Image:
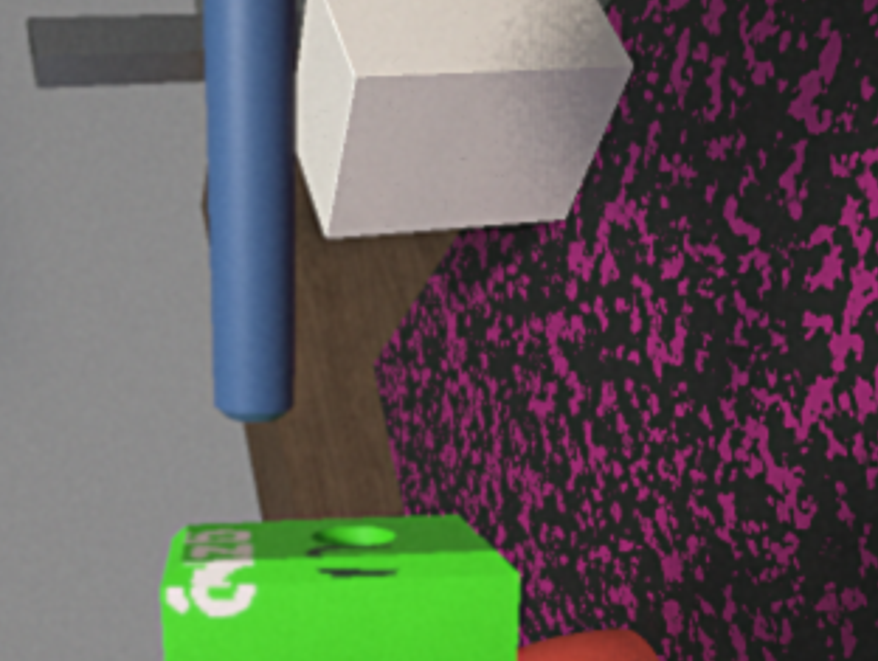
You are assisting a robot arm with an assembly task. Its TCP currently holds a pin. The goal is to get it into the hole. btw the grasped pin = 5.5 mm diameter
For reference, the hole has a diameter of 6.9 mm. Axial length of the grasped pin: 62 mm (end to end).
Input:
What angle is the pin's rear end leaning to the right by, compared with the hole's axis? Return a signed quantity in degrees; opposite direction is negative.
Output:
2
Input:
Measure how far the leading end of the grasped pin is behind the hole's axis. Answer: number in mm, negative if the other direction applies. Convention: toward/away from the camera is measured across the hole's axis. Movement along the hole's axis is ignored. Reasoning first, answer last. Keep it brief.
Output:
Tip at [254, 415], hole at [353, 536]
Gap along the axis ≈ 10.9 mm
Pushed straight in, it lands at [259, 567]
Its miss has a component of 29.2 px toward the viewer
Scale that way ≈ 3.13 px/mm
Offset = 29.2 / 3.13 = 9.3 mm
So: -9.3
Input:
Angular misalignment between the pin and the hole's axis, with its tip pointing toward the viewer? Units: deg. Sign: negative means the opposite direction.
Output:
-8
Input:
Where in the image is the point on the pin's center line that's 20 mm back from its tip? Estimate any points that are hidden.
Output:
[251, 95]
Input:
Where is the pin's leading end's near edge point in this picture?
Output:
[253, 422]
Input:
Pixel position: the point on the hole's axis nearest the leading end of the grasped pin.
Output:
[351, 400]
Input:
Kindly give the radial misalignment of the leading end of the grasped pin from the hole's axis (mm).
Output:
11.8 mm
